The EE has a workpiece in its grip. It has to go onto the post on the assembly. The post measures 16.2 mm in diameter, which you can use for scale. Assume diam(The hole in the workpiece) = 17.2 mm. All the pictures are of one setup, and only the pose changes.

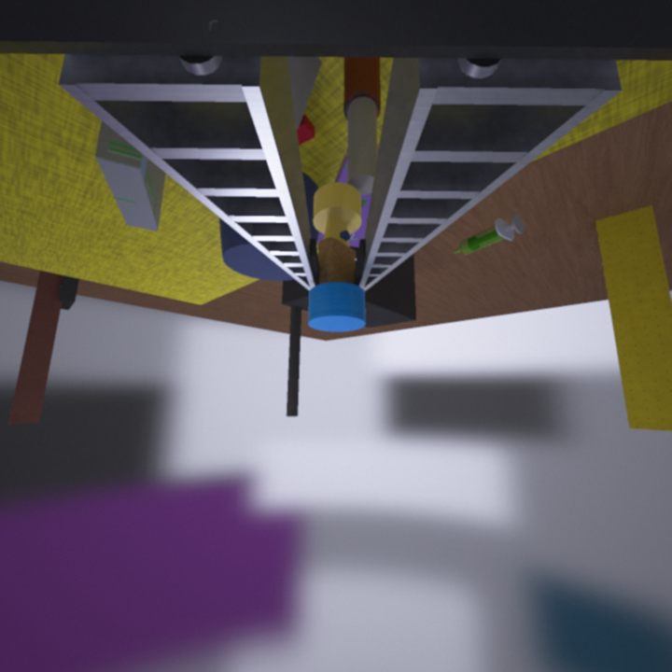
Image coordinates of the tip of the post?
(362, 185)

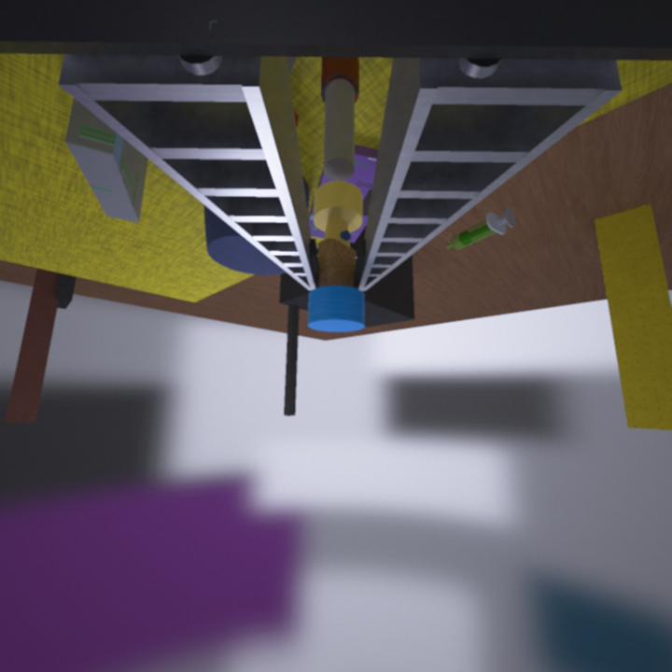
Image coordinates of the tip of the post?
(339, 170)

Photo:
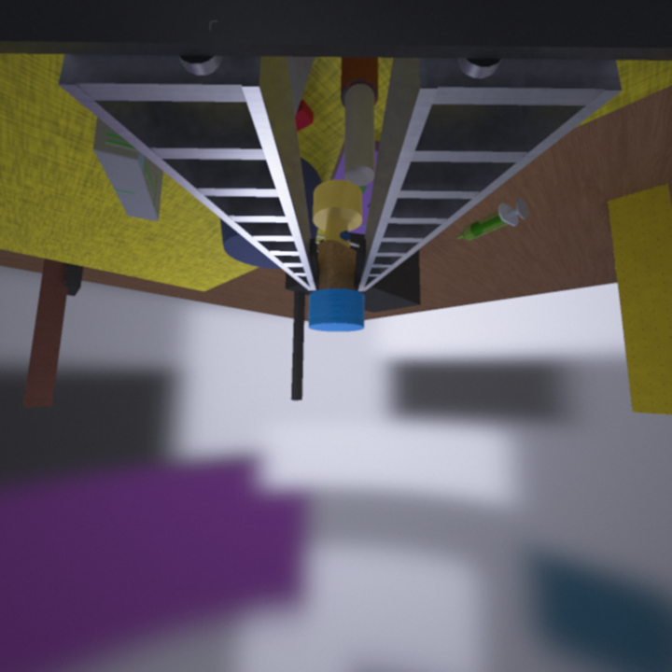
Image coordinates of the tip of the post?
(359, 176)

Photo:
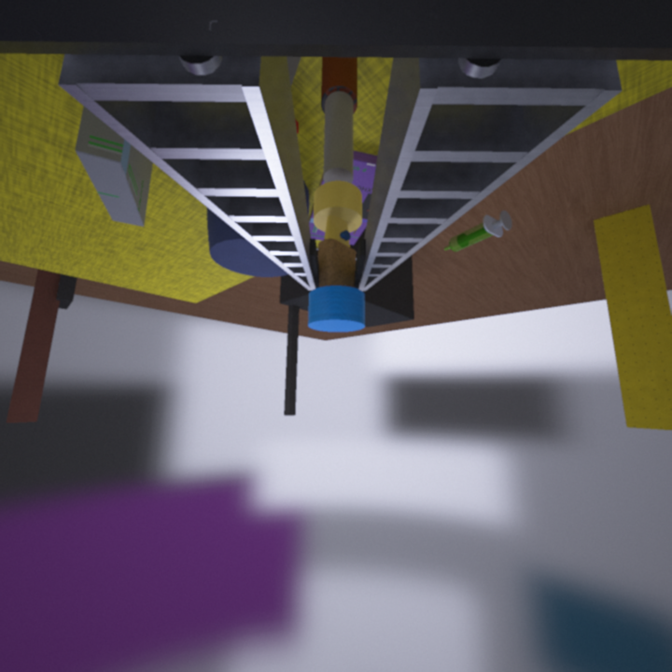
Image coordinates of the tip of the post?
(338, 178)

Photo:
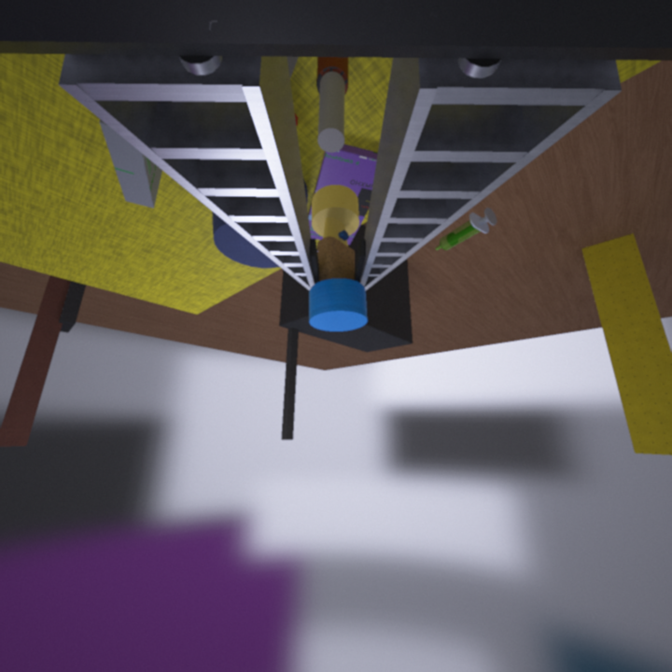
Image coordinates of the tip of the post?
(331, 140)
